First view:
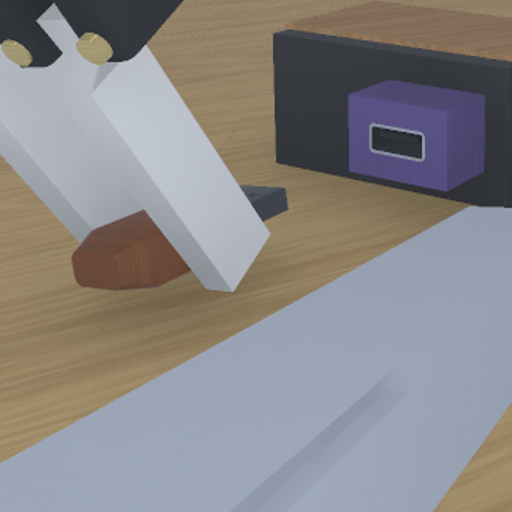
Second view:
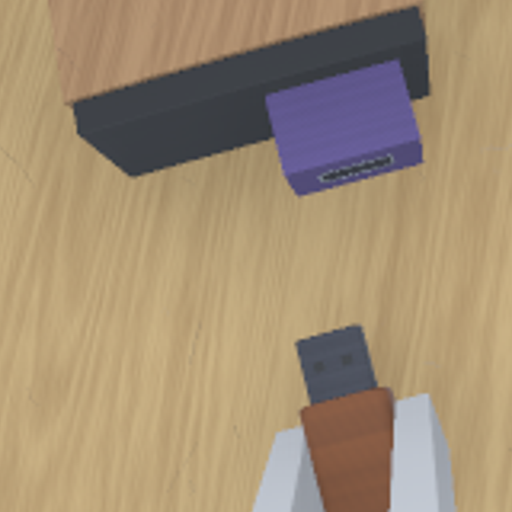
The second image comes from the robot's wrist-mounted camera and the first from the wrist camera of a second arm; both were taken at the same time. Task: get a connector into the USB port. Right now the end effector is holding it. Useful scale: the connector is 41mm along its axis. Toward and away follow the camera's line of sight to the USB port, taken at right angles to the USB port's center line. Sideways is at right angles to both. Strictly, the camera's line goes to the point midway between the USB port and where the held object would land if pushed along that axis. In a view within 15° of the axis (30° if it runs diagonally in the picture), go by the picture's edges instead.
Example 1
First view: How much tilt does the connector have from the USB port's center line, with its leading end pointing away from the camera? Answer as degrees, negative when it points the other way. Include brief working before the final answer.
If it were straight, the connector would be seen about 45° from end-on
It's seen about 45° from end-on
Its rear end leans 45 - 45 = 0°
Final answer: 0
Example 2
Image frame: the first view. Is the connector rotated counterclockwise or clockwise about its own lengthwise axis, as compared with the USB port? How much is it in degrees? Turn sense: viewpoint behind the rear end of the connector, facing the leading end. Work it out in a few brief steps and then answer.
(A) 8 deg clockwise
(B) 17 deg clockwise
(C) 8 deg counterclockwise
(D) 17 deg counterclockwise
Across its leading end, its midline runs from (262,185) to (265,208)
Matched to the USB port, that would run from (263,186) to (263,208)
So it's rolled about 8° counterclockwise
Final answer: C
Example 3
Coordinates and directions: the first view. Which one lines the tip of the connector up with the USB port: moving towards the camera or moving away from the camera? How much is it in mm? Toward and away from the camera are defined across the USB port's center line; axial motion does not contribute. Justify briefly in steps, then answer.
The first view: leading end at (263,197), USB port at (396,142)
The second view: leading end at (328,333), USB port at (356,169)
Let g be the gap along the axis, d the offset away from the first view's camera, and s the offset downward in the first view
s ≈ -0.7 mm
In the first view it looks 27.4 mm out along the axis: 0.62 g + 0.79 d = 27.4
In the second view it looks 27.3 mm out along the axis: 0.97 g + 0.13 d + 0.23 s = 27.3
Solving: g = 26.4 mm, d = 13.9 mm
Final answer: Towards, 13.9 mm
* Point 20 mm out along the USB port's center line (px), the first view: (337,168)
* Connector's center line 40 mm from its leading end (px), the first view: (98,269)
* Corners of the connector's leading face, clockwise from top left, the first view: (238,184), (286,187), (289,209), (241,206)
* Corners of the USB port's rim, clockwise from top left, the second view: (321,174), (389,156), (391,163), (324,181)
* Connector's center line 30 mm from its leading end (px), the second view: (370,494)
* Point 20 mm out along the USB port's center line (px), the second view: (384,275)
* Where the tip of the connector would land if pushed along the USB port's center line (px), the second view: (293,195)
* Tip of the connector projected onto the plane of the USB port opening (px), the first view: (347,160)
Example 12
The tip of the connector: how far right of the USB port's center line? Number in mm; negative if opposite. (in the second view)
-12.3
